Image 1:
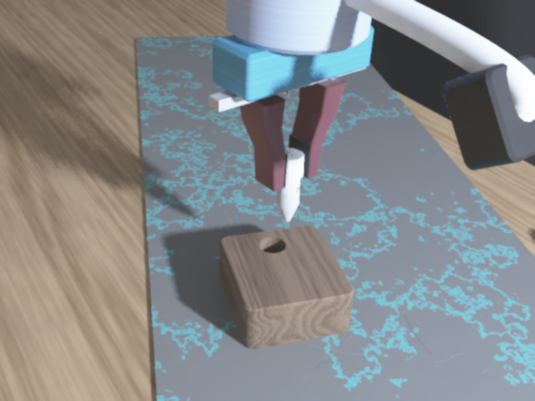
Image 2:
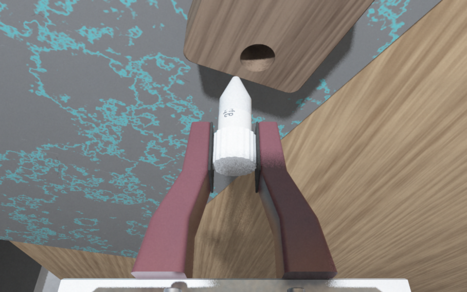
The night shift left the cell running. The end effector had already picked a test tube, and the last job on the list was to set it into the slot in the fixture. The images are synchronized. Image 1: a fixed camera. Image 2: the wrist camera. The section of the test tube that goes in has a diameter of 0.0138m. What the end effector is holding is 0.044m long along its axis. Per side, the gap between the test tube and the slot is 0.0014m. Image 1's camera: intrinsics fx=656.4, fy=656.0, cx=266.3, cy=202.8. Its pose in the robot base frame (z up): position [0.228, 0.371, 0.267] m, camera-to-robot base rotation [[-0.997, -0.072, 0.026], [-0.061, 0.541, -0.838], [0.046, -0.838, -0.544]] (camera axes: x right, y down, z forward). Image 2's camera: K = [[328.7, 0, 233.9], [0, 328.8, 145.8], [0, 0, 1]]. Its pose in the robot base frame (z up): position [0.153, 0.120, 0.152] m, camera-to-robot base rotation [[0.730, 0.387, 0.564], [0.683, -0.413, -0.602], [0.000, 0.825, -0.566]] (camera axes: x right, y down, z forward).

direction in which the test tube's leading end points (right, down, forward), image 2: [0.02, -0.87, 0.49]
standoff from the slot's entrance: 14 mm
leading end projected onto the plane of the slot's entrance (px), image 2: (235, 57)
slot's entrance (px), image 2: (257, 58)
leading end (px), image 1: (287, 220)
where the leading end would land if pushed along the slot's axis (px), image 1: (285, 239)
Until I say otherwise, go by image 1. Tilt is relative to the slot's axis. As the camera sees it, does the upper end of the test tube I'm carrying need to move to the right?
Yes
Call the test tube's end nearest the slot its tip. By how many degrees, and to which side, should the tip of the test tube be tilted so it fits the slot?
3° to the left
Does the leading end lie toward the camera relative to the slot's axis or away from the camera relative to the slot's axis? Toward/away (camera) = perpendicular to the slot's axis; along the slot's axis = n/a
away
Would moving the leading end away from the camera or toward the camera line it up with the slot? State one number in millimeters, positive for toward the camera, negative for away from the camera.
+7
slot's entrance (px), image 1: (272, 245)
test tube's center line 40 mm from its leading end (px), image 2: (234, 158)
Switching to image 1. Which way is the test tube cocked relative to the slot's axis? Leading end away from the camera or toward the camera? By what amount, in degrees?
toward, 4°
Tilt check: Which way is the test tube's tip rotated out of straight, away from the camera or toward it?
The tip is rotated 4° toward the camera.
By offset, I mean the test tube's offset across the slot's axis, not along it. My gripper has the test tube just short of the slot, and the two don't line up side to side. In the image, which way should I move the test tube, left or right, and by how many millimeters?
Left, 8 mm
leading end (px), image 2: (235, 78)
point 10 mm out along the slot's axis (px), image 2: (258, 73)
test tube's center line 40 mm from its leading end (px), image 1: (288, 160)
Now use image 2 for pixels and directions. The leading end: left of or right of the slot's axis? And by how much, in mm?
left, 10 mm
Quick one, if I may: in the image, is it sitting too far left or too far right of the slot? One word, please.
left
